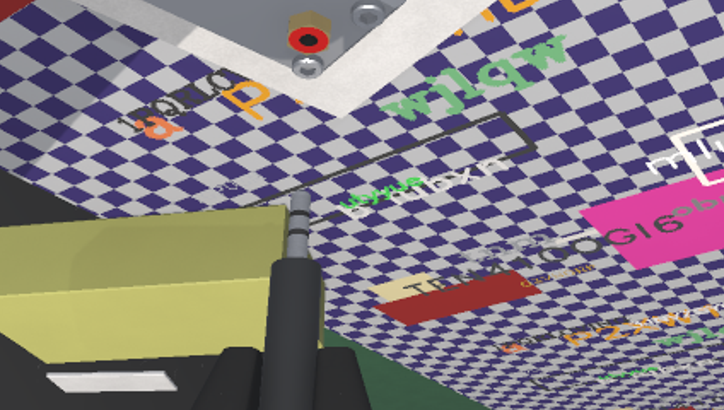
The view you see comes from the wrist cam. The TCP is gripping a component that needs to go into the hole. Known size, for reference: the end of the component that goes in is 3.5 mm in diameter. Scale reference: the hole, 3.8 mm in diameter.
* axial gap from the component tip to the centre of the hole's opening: 32.7 mm
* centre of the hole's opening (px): (308, 40)
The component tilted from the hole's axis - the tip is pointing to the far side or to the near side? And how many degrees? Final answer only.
0 degrees
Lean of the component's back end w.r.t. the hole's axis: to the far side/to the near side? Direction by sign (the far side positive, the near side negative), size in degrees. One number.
0
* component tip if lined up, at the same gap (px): (299, 183)
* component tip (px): (301, 193)
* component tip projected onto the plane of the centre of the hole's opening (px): (310, 51)
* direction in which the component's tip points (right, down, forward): [0.00, -0.78, 0.63]
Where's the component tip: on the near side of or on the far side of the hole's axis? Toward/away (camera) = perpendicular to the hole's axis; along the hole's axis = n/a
far side
